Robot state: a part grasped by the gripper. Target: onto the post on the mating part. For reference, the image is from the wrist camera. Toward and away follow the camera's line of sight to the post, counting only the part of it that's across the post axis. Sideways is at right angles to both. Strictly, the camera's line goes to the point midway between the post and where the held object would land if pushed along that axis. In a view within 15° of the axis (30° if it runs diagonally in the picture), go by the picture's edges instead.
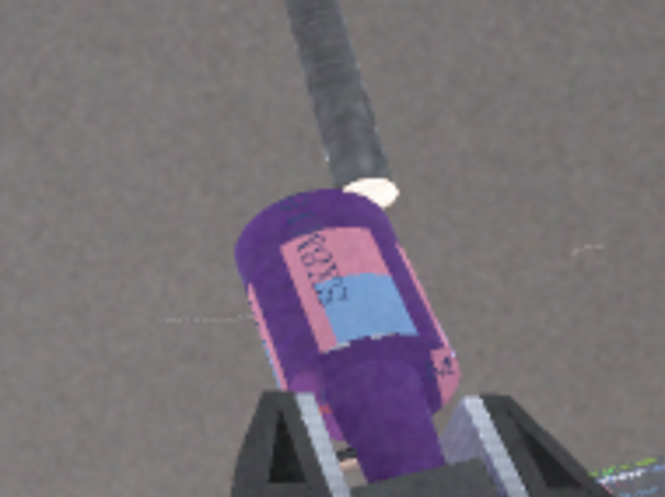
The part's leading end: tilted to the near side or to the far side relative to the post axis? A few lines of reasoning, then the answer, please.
Leading end at (310, 242)
20 mm back along its center line: (373, 394)
If it were straight, that would be at (352, 412)
The difference has a component of 12.5 px to the near side
At about 5.17 px/mm, that's 12.5 / 5.17 = 2.4 mm
Its tail end leans asin(2.4 / 20) = 7° that way, so its leading end points to the far side
Answer: far side

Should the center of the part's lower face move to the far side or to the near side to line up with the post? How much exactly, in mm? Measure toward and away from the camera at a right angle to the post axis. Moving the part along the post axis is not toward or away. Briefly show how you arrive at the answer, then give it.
Leading end at (310, 242), post at (367, 195)
Gap along the axis ≈ 14.7 mm
Pushed straight on, it lands at (284, 135)
Its miss has a component of 76.3 px to the near side
Scale that way ≈ 5.24 px/mm
Offset = 76.3 / 5.24 = 14.6 mm
Answer: far side, 14.6 mm

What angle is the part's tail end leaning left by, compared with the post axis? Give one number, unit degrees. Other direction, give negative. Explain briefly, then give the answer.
Leading end at (310, 242)
20 mm back along its center line: (373, 394)
If it were straight, that would be at (352, 412)
The difference has a component of 25.5 px right
At about 11.17 px/mm, that's 25.5 / 11.17 = 2.3 mm
Its tail end leans asin(2.3 / 20) = 7° that way, so its leading end points left
Answer: -7

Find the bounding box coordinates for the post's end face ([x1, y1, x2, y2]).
[337, 178, 397, 212]

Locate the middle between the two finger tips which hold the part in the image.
(370, 426)

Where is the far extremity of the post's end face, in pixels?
(371, 211)

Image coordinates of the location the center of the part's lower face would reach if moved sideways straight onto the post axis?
(397, 301)

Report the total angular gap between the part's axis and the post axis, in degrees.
10°
